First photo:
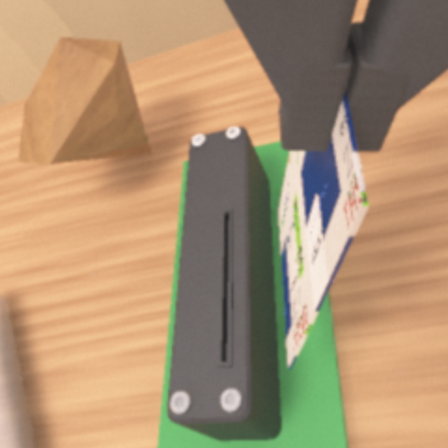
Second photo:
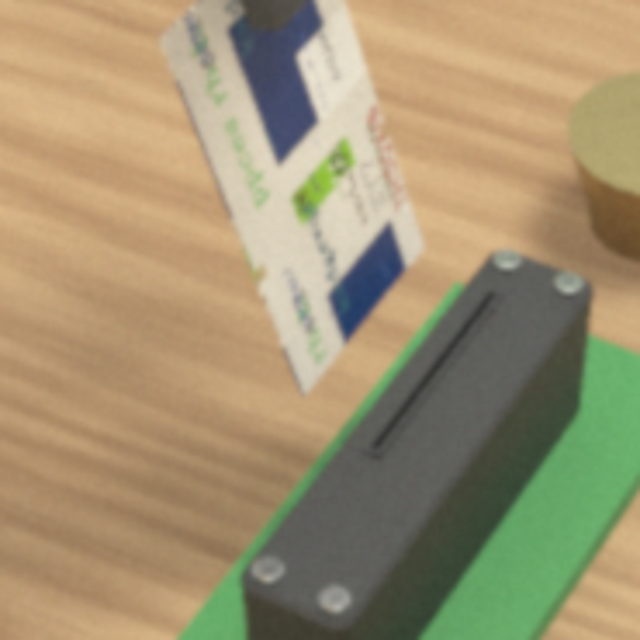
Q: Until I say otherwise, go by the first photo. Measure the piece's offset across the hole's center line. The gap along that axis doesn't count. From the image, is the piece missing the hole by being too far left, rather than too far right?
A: No
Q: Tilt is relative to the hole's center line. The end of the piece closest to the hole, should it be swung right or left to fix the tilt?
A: It should be swung right.
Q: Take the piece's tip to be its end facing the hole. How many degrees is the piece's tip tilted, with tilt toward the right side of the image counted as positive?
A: -19°
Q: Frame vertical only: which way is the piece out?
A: Toward the bottom
